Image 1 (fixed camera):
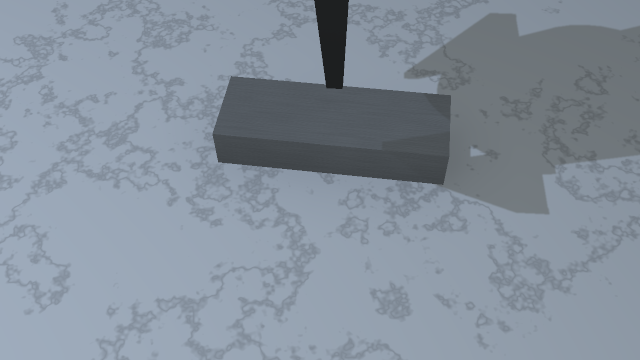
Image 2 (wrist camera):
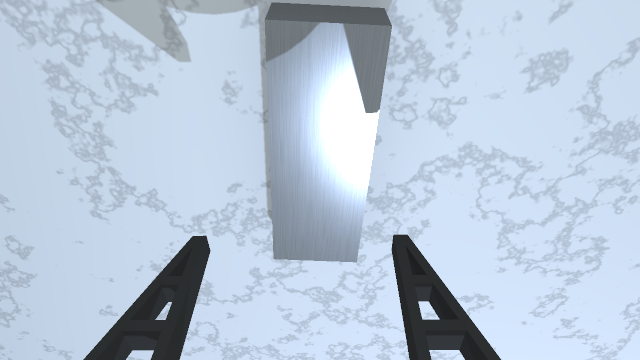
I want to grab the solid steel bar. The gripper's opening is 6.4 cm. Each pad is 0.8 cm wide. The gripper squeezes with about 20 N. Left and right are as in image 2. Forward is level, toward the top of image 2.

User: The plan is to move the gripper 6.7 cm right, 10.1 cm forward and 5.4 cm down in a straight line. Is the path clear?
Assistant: Yes.
